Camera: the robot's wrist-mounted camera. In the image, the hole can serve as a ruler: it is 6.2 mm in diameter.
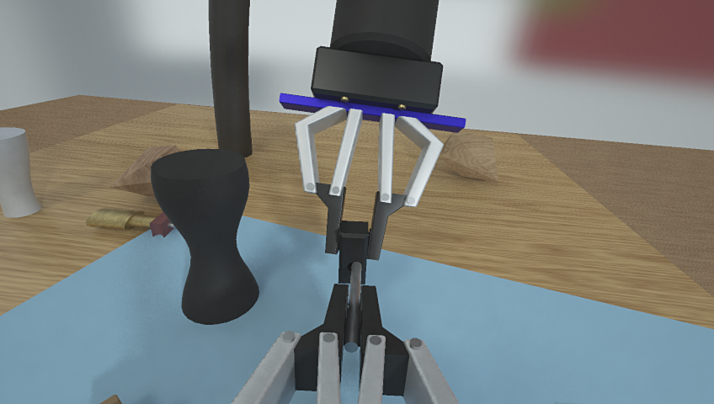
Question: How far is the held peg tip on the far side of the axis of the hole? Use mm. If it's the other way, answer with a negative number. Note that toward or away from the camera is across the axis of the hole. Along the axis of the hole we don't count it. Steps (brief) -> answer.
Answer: Tip at x=356, y=265, hole at x=352, y=267
Gap along the axis ≈ 0.6 mm
Pushed straight in, it lands at x=356, y=265
Its miss has a component of 2.0 px toward the camera
Scale that way ≈ 1.45 px/mm
Offset = 2.0 / 1.45 = 1.4 mm
So: -1.4
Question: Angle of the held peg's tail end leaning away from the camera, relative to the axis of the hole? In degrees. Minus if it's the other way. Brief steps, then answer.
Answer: If it were straight, the held peg would be seen about 34° from end-on
It's seen about 33° from end-on
Its tail end leans 34 - 33 = 1° toward the camera, so its tip points away from the camera
So: -1
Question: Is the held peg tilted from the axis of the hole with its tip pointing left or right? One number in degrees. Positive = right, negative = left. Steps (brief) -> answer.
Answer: Tip at x=356, y=265
50 mm back along its center line: x=352, y=328
If it were straight, that would be at x=353, y=329
The difference has a component of 1.4 px left
At about 2.25 px/mm, that's 1.4 / 2.25 = 0.6 mm
Its tail end leans asin(0.6 / 50) = 1° that way, so its tip points right
So: 1
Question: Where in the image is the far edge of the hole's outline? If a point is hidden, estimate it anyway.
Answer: x=352, y=271
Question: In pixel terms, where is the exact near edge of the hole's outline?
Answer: x=352, y=262
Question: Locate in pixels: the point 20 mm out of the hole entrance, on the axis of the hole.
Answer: x=350, y=288
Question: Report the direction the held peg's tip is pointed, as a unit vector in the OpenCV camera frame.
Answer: [0.04, -0.38, 0.92]
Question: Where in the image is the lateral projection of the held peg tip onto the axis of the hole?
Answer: x=352, y=267
